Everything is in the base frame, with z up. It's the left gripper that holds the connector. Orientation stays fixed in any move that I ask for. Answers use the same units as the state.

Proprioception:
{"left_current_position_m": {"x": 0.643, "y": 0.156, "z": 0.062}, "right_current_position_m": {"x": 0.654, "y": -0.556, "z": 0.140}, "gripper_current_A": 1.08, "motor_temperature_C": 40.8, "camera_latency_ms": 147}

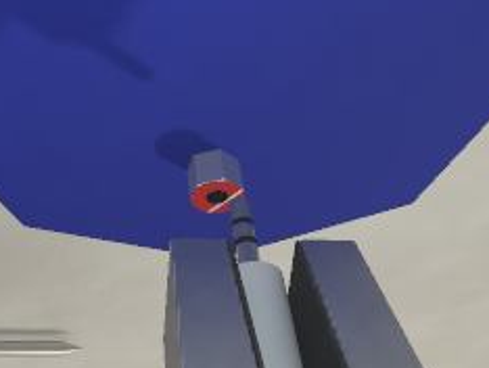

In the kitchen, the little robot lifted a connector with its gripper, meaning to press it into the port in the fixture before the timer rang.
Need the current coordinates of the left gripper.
{"x": 0.643, "y": 0.156, "z": 0.062}
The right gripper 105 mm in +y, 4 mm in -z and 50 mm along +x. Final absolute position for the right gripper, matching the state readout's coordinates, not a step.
{"x": 0.704, "y": -0.451, "z": 0.136}
